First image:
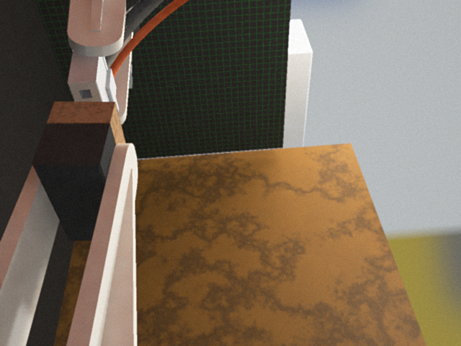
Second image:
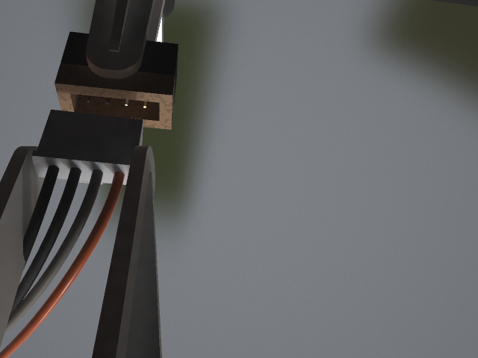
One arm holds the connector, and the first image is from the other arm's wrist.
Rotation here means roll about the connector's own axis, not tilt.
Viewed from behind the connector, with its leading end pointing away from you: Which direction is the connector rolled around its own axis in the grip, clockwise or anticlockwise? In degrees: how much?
clockwise, 9°
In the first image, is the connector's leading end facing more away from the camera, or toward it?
toward
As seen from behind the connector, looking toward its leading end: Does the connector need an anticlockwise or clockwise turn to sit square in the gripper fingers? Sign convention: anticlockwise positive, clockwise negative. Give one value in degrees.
9
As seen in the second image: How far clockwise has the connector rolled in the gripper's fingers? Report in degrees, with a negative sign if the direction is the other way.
9
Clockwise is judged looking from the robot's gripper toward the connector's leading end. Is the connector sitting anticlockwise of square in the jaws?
no
